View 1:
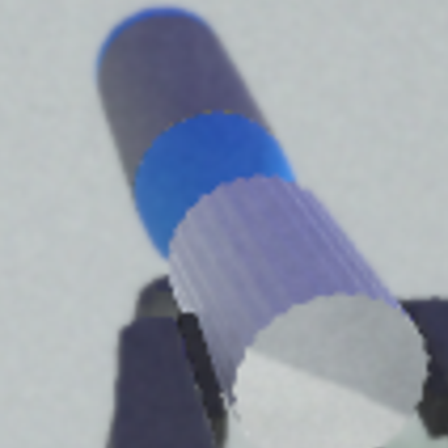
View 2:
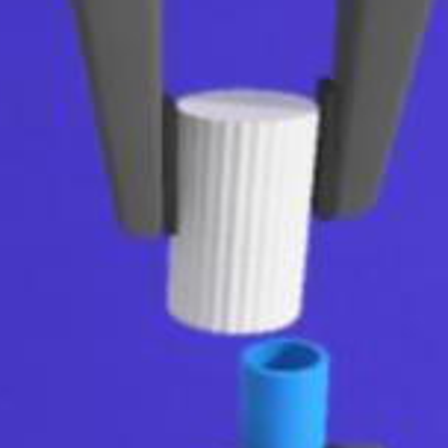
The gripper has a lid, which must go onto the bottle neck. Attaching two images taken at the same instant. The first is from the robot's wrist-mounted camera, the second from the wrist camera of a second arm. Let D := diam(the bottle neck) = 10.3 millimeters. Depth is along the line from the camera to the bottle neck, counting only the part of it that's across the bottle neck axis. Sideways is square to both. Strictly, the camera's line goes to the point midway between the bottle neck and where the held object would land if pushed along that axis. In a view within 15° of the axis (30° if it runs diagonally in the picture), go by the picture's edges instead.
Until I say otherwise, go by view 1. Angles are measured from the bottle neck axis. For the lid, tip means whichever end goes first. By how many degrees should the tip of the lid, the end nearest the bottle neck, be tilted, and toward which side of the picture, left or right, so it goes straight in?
4° to the right
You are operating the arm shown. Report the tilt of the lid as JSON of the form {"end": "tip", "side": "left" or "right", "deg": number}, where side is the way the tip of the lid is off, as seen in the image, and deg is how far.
{"end": "tip", "side": "left", "deg": 4}
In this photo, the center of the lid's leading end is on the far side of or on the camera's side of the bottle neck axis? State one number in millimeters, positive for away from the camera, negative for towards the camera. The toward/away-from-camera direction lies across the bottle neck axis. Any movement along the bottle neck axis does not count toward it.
-12
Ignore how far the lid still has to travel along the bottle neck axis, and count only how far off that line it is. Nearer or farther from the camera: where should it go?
farther
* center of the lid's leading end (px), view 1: (252, 256)
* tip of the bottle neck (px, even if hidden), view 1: (284, 350)
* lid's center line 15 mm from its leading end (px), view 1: (297, 328)
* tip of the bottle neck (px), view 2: (284, 356)
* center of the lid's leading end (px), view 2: (232, 307)
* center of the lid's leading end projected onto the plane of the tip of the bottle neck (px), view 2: (232, 321)
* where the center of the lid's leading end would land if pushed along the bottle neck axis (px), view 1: (248, 247)
